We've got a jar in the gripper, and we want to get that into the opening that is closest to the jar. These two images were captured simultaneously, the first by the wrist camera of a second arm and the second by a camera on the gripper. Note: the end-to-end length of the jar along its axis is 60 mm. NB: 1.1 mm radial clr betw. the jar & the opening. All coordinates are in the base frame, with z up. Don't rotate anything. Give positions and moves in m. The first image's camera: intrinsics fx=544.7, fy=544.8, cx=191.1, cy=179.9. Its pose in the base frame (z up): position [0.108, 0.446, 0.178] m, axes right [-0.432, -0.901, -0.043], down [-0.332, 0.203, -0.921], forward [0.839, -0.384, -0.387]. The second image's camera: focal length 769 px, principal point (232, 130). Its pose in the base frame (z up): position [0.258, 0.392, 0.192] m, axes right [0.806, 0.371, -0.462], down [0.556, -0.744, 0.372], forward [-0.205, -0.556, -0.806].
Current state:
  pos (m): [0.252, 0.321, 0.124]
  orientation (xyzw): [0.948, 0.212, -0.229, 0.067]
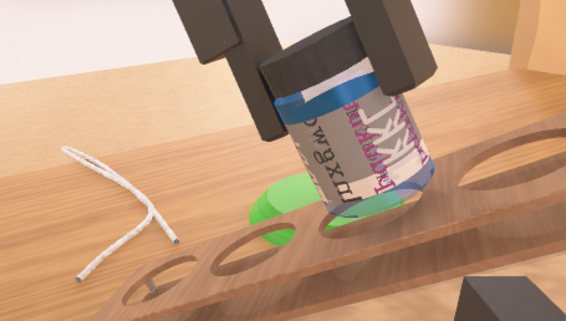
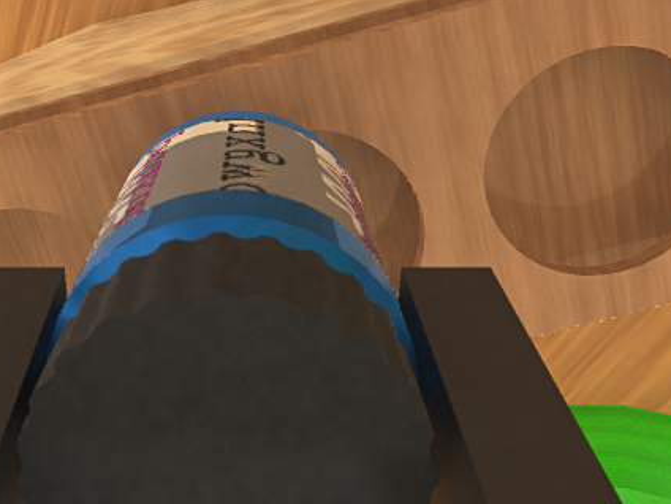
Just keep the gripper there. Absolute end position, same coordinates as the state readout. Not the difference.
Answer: [0.252, 0.321, 0.124]
